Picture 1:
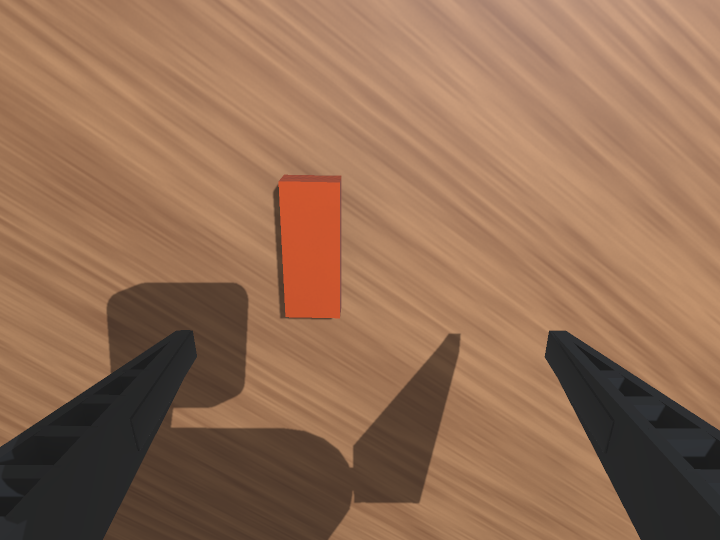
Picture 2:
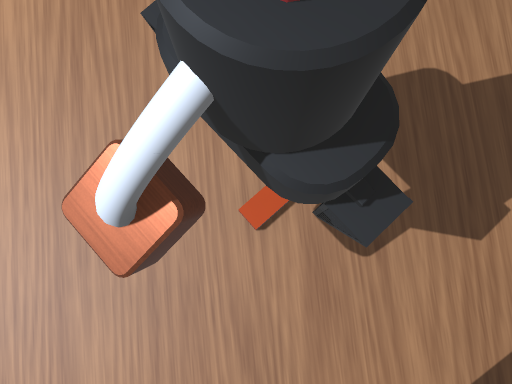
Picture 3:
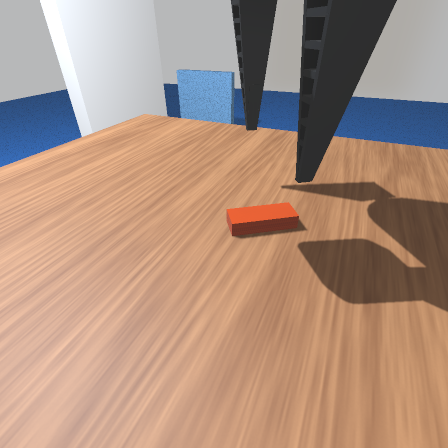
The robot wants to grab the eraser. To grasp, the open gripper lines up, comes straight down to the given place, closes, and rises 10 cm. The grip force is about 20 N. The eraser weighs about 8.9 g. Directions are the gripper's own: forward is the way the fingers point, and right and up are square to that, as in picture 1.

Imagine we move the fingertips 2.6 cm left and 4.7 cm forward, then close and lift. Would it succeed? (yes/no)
yes

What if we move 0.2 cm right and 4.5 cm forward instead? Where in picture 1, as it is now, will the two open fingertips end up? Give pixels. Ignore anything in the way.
(241, 279) and (509, 278)
